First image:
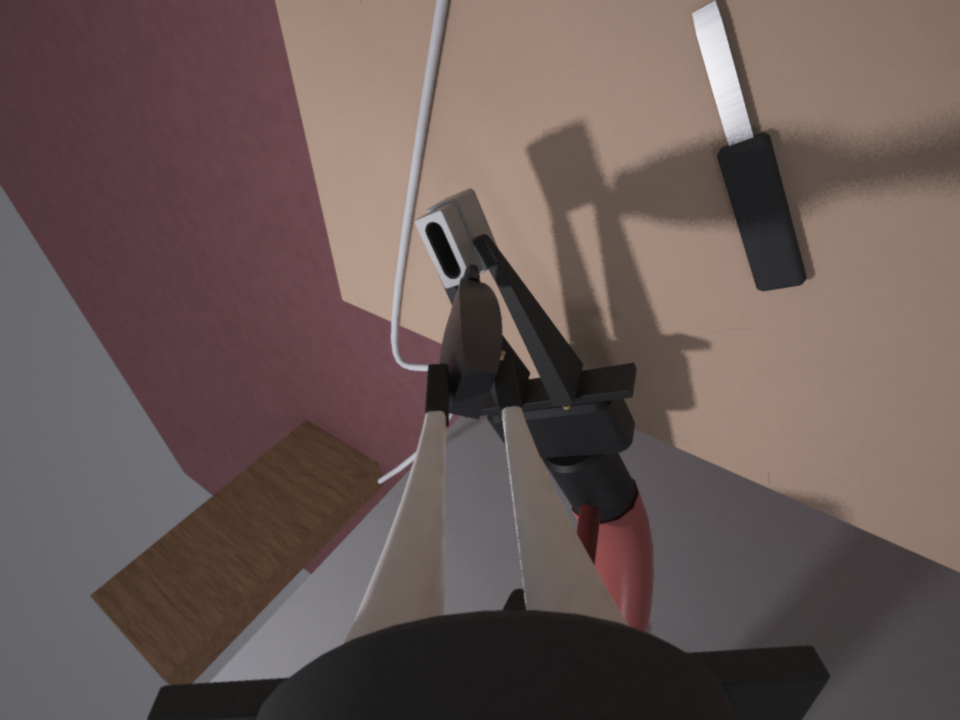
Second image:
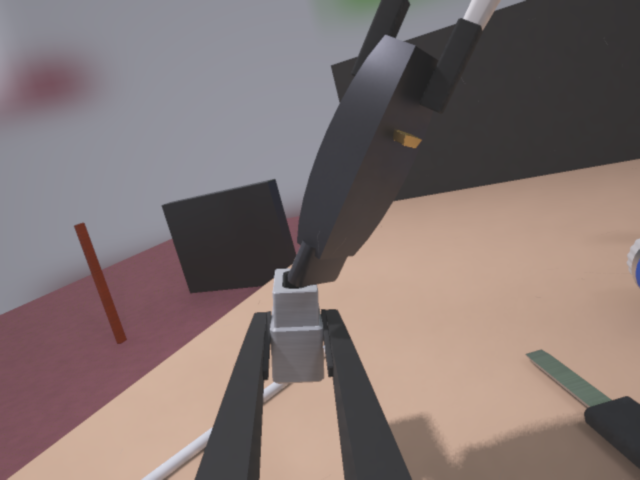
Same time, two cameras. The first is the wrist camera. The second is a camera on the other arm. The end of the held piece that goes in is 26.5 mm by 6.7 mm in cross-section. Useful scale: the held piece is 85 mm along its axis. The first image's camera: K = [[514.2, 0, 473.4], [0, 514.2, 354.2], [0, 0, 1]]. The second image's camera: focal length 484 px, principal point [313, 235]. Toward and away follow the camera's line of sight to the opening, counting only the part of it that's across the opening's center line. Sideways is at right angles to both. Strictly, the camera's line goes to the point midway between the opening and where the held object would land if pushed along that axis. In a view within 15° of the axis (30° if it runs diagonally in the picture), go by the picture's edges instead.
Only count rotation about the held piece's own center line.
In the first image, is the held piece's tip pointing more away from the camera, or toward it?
Away
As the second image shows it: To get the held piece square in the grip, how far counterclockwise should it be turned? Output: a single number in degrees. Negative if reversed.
19
